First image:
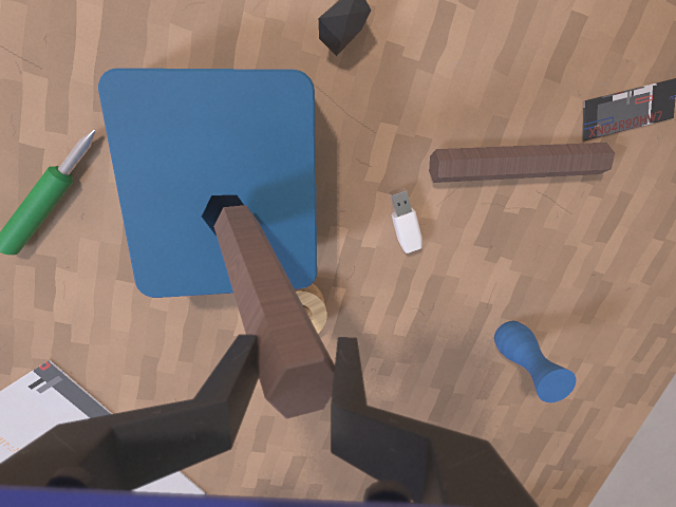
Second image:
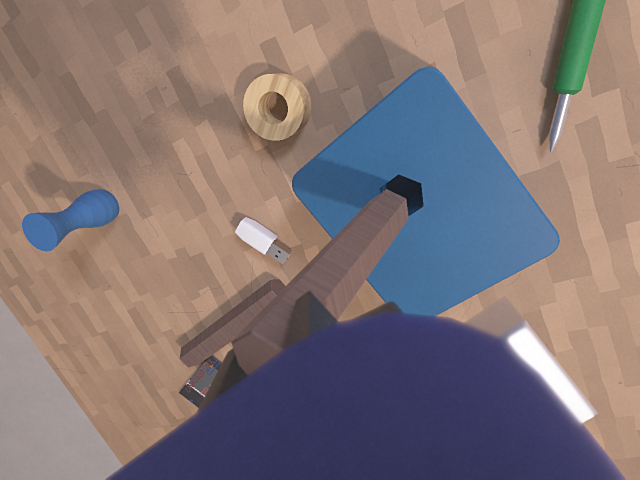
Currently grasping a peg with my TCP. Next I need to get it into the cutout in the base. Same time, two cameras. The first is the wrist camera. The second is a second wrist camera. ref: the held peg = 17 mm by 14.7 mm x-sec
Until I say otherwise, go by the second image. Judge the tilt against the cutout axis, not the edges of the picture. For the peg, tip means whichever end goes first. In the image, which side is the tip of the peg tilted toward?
Right

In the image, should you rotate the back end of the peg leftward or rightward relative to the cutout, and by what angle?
Rightward, 11°

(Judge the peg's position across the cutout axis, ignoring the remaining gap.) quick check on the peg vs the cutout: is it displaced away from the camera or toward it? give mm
away from the camera, 3.1 mm

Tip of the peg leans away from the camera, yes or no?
No

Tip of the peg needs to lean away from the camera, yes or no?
Yes

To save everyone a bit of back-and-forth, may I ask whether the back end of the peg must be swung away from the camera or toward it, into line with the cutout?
Toward

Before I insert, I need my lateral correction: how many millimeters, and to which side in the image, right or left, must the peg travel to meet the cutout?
3.3 mm, right

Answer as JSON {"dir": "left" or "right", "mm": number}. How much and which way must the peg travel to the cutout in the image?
{"dir": "right", "mm": 3.3}

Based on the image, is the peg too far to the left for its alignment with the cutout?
Yes
